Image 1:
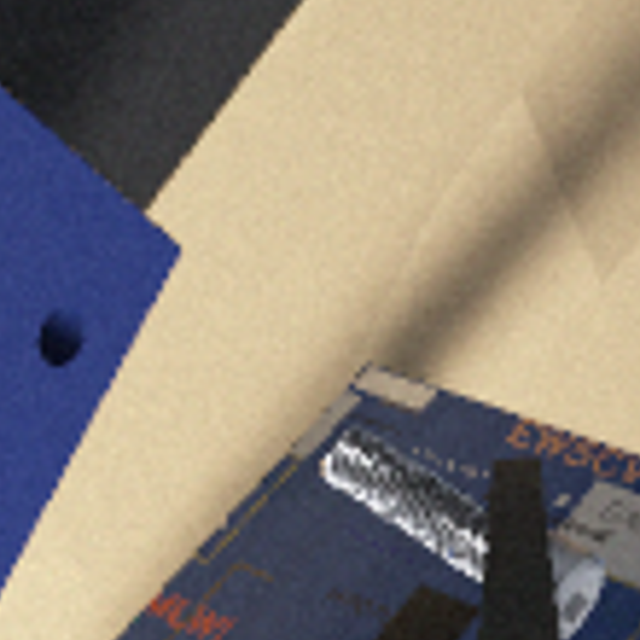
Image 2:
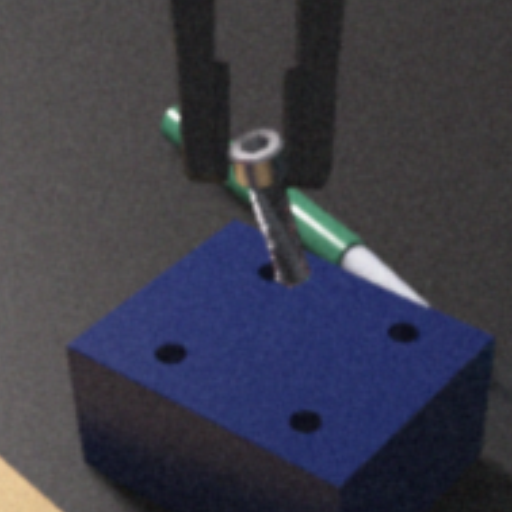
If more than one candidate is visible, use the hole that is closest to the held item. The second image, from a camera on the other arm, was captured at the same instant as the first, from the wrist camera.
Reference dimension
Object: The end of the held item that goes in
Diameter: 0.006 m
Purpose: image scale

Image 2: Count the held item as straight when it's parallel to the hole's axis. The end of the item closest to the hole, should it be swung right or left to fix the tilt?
It should be swung left.
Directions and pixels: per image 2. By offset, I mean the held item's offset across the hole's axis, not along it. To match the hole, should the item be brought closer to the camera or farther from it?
Farther
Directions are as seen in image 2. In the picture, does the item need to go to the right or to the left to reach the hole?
It needs to go to the right.
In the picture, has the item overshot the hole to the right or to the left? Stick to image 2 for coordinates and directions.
It has overshot to the left.
